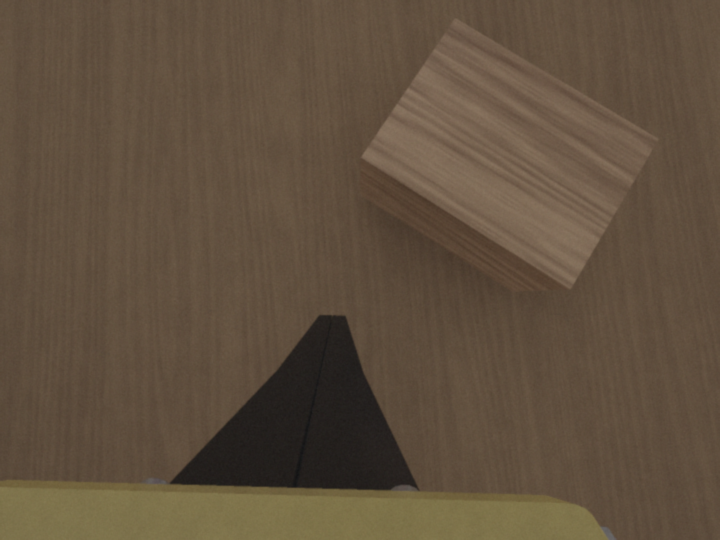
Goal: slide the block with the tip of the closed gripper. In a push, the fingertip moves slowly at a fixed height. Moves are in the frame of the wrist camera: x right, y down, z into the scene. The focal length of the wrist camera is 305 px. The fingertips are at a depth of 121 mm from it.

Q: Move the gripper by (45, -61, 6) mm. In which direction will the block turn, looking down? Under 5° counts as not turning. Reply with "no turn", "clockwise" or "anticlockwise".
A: clockwise
